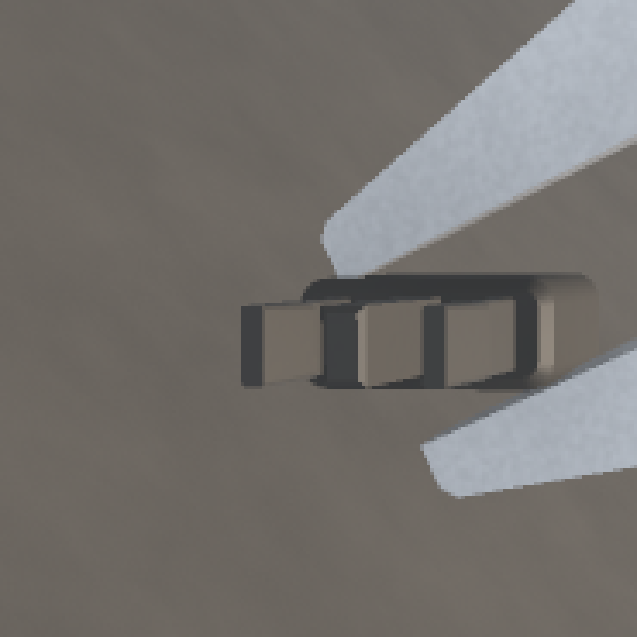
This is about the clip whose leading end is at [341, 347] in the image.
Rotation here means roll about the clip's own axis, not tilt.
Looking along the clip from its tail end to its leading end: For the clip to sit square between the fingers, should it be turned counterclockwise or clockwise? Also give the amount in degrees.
Clockwise, 25 degrees

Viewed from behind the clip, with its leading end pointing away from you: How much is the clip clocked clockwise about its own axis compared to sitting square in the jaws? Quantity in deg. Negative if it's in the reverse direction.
-25

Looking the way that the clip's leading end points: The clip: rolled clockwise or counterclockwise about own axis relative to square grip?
Counterclockwise

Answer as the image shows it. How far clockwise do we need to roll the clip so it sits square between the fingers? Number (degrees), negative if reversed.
-25
